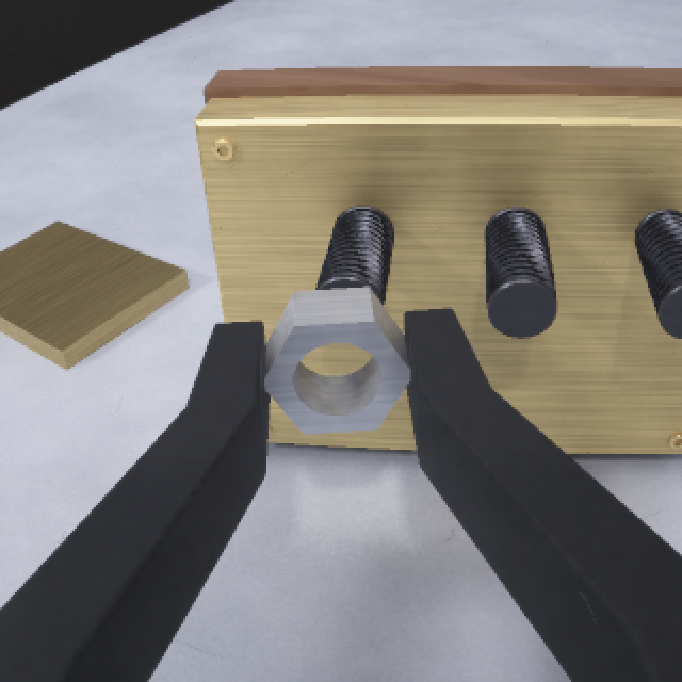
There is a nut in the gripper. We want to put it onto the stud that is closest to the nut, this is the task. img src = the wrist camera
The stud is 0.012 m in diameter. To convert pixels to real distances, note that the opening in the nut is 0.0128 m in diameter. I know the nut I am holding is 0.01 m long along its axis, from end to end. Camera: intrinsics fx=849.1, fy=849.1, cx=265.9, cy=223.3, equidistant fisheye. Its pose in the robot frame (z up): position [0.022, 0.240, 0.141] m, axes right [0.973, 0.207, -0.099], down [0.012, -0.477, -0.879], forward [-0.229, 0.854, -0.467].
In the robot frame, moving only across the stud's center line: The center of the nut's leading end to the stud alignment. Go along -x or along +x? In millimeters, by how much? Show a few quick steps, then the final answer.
Move right ≈ 0.6 mm, along [0.97, 0.00, -0.24]
Move farther from the camera ≈ 0.5 mm, along [-0.24, 0.00, -0.97]
x: 0.6 × 0.97 + 0.5 × -0.24 = 0.5 mm
Answer: 0.5 mm +x
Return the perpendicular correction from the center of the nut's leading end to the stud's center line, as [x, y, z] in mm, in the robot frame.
[0.5, 0.0, -0.6]
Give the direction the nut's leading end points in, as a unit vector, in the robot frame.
[-0.18, 0.98, -0.06]
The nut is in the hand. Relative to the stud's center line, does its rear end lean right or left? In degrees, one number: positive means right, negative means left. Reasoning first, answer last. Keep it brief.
Leading end at (335, 342)
10 mm back along its center line: (337, 379)
If it were straight, that would be at (325, 383)
The difference has a component of 10.8 px right
At about 6.9 px/mm, that's 10.8 / 6.9 = 1.6 mm
Its rear end leans asin(1.6 / 10) = 9° that way, so its leading end points left
Answer: 9
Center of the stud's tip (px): (347, 307)
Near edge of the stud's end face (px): (354, 278)
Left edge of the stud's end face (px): (313, 299)
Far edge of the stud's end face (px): (341, 334)
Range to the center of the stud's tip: 14.0 cm
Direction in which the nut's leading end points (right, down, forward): [0.04, -0.42, 0.91]
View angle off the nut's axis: 33°
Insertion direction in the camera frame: [0.21, -0.48, 0.85]
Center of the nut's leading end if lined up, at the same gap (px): (338, 345)
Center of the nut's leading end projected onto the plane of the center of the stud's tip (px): (344, 304)
